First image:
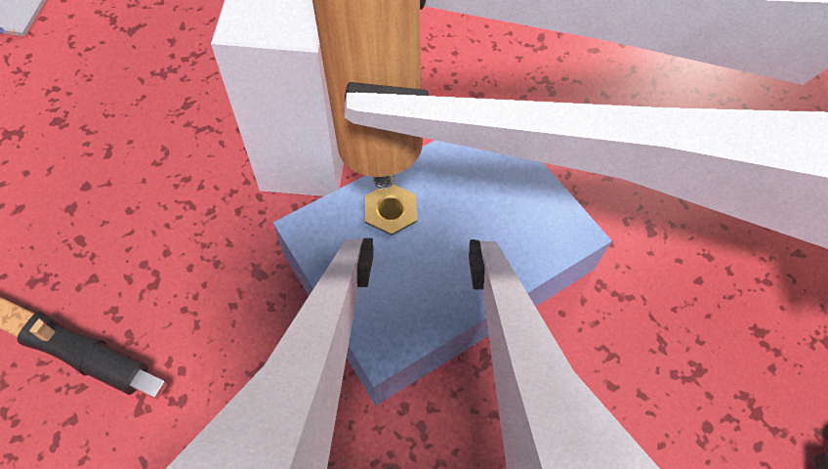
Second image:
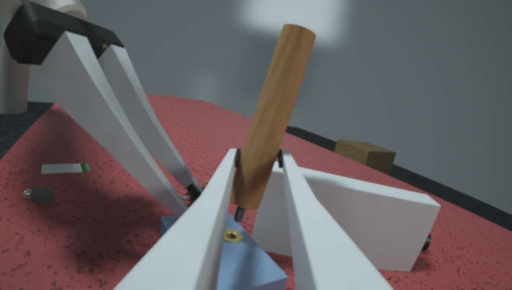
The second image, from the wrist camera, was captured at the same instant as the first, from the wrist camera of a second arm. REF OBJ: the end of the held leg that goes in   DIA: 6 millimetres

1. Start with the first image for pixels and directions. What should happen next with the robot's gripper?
Swing the held leg's top 3° to the right and 6° nearer to the camera, pivoting on its lower end. Shift the held leg 0.0018 m to the right and 0.0018 m nearer to the camera. Then guide it straight in.
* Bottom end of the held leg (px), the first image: (383, 180)
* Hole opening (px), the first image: (390, 207)
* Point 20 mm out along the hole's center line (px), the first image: (390, 166)
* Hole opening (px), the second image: (231, 235)
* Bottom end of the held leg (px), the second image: (237, 220)
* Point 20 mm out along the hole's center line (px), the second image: (236, 209)
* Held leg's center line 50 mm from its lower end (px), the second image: (261, 147)
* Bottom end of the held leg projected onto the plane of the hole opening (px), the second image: (234, 234)
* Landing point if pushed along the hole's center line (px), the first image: (384, 202)
